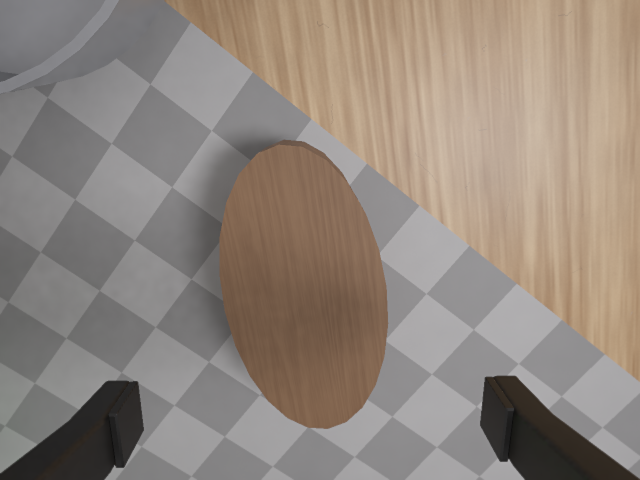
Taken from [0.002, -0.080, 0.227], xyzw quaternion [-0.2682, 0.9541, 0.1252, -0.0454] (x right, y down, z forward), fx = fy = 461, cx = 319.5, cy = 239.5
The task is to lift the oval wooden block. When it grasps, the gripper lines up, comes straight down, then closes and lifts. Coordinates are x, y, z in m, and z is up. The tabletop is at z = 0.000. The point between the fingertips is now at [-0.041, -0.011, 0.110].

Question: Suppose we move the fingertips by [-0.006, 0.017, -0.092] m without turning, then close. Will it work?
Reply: Yes.

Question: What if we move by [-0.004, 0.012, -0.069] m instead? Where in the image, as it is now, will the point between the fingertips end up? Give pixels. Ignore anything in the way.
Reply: [305, 333]

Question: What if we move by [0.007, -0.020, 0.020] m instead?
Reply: [330, 377]

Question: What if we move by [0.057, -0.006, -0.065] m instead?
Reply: [199, 233]

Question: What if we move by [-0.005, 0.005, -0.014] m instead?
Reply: [316, 395]
